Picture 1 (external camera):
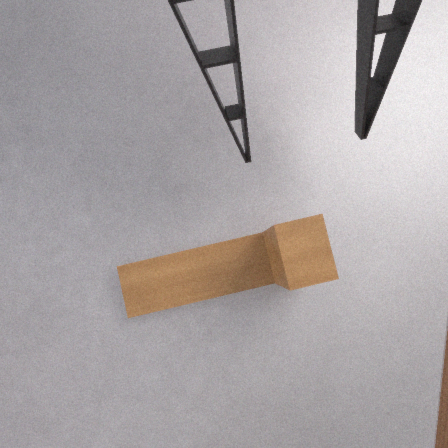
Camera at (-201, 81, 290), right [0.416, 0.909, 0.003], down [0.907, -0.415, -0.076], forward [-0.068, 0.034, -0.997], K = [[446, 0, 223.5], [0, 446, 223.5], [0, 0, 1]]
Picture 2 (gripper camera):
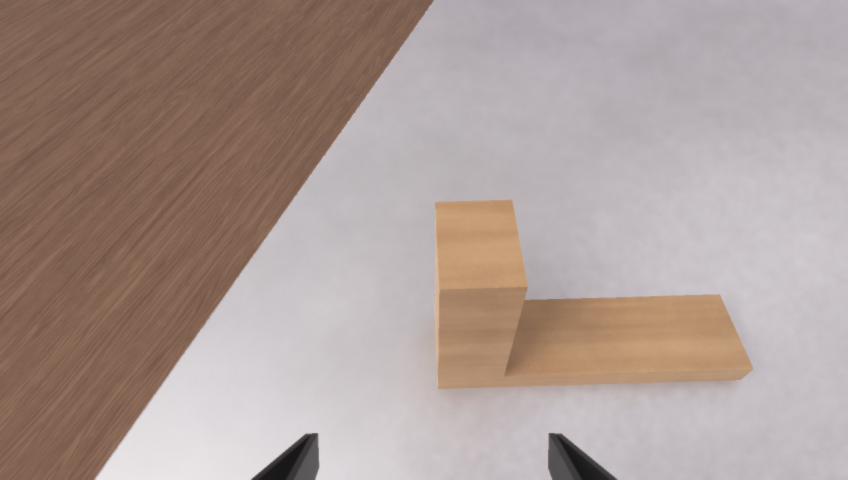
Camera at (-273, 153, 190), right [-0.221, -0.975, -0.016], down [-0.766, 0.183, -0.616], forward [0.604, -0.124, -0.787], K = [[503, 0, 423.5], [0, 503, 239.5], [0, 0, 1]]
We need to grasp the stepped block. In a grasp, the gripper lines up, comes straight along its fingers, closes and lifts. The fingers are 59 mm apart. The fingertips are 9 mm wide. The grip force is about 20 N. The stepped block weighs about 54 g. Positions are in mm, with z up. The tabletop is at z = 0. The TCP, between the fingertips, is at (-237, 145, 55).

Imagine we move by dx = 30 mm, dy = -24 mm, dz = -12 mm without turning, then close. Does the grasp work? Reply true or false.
false

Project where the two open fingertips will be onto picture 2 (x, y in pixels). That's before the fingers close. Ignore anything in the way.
(391, 346) and (577, 346)

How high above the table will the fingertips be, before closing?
43 mm

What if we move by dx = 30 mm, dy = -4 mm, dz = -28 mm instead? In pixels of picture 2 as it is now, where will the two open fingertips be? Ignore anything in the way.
(338, 381) and (512, 381)

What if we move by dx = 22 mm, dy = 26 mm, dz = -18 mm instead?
(237, 414) and (429, 414)

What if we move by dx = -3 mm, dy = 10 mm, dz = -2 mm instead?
(282, 473) and (513, 473)
